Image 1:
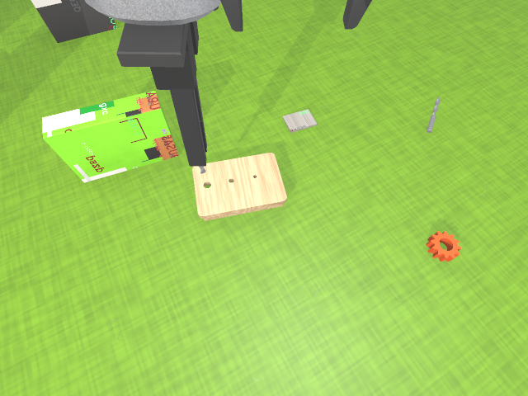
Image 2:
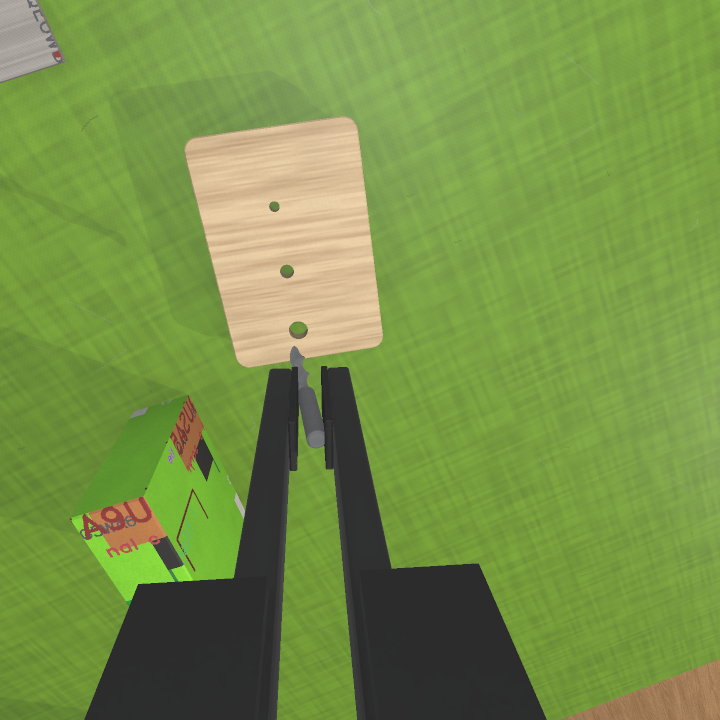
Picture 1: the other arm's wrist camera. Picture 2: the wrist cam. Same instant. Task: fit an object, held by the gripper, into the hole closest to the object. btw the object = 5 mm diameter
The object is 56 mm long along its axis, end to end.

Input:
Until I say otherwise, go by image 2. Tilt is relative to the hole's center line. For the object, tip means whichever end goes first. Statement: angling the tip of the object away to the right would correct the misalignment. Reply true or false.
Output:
true
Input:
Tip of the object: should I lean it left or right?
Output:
Right.
